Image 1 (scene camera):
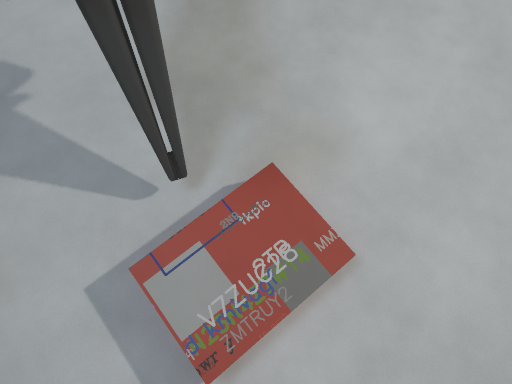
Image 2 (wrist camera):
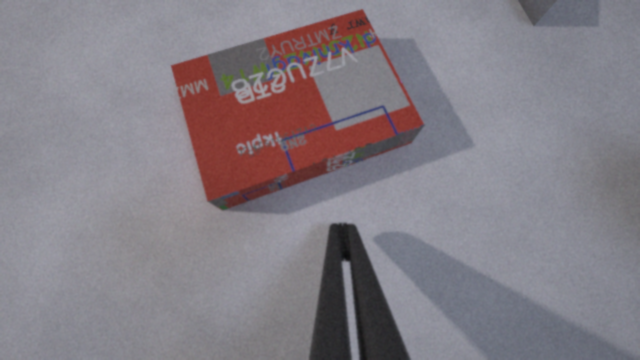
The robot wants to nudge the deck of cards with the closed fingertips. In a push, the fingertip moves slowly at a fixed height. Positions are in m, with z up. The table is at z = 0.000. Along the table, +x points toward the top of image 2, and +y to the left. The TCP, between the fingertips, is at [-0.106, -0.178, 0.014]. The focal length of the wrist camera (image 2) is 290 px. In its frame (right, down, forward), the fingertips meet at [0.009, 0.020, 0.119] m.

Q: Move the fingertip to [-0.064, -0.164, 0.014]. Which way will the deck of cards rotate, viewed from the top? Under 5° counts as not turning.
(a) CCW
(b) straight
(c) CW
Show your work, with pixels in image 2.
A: The push goes from [342, 227] to [308, 134].
In image 2, it goes mostly up.
The center of mass is at [295, 105]. Projected to the push's height, it's at [294, 101].
The push's line passes through the center of mass.
Pushing up, through the center of mass, slides it with almost no turn.
Answer: b

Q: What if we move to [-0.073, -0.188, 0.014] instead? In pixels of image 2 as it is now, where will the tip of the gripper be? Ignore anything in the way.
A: [361, 152]

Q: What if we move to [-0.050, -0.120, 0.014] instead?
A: [214, 107]

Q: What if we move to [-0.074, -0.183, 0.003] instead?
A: [349, 163]

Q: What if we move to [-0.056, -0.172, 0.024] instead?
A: [327, 106]
